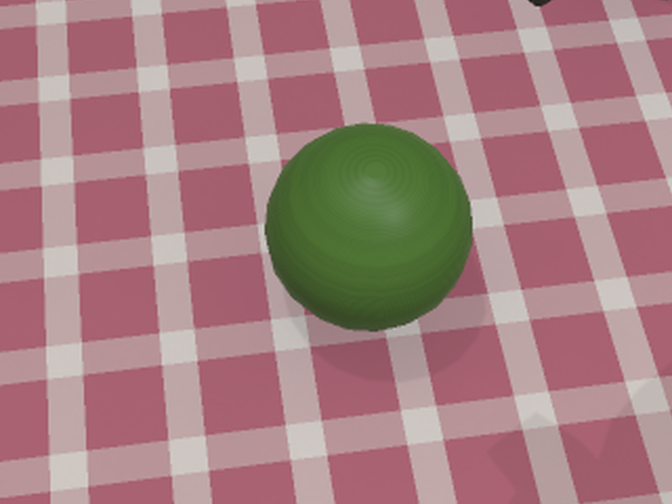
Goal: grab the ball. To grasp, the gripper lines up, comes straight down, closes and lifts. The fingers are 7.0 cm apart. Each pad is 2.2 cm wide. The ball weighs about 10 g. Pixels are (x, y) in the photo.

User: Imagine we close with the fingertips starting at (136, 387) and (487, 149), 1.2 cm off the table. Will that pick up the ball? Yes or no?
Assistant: Yes
